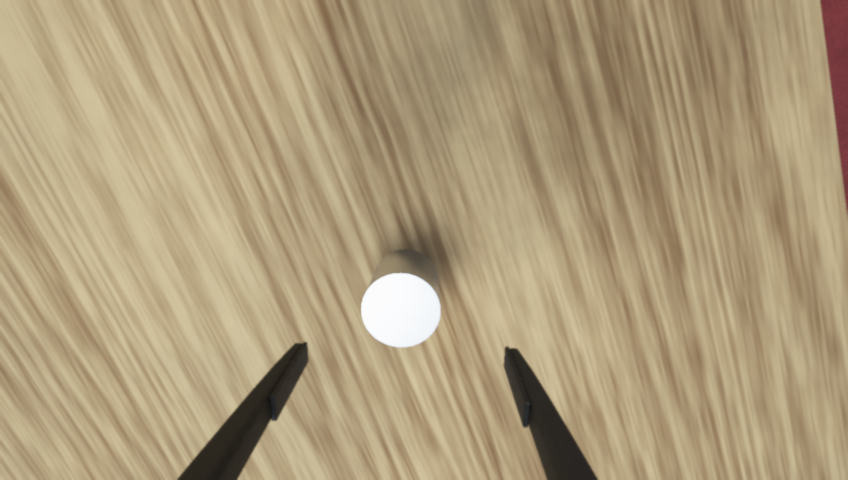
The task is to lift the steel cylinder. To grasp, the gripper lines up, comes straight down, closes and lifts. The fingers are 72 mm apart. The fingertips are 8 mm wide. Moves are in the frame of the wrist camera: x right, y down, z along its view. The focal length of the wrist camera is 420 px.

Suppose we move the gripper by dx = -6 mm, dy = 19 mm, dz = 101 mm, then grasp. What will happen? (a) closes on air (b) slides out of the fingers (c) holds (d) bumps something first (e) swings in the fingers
a

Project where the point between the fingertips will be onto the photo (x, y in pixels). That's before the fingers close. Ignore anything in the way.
(403, 339)

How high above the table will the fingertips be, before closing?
20 mm
